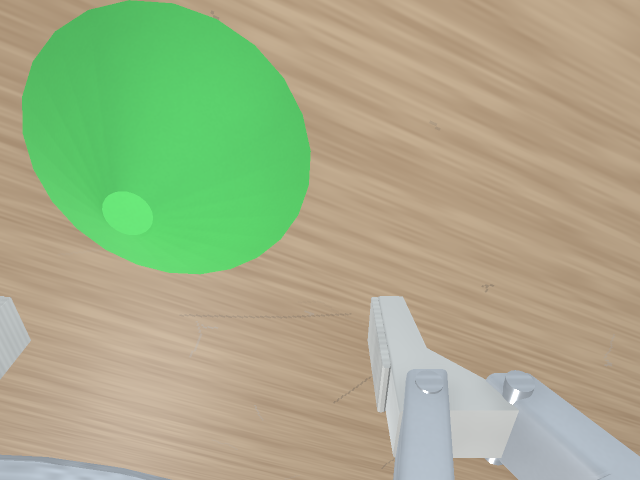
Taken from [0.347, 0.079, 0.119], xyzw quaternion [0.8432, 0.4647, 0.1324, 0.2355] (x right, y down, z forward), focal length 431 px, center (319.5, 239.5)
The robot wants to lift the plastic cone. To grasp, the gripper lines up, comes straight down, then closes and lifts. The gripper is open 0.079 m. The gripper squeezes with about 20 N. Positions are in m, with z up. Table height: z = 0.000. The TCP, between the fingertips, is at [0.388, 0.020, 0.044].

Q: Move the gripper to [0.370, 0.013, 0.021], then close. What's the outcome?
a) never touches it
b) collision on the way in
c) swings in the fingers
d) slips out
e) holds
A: d

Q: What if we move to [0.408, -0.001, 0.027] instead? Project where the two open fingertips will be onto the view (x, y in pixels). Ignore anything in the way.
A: [66, 353] and [333, 353]

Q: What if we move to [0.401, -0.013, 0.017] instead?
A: [39, 330] and [289, 330]
